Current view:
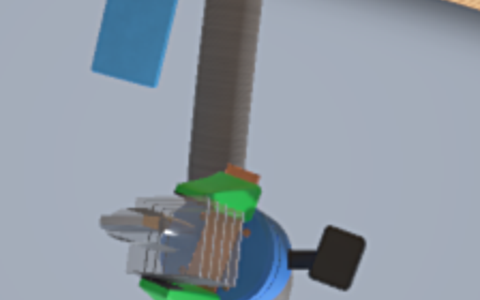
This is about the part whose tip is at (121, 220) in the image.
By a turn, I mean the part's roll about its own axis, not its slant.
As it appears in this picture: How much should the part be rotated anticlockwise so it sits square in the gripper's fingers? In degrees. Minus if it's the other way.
-17
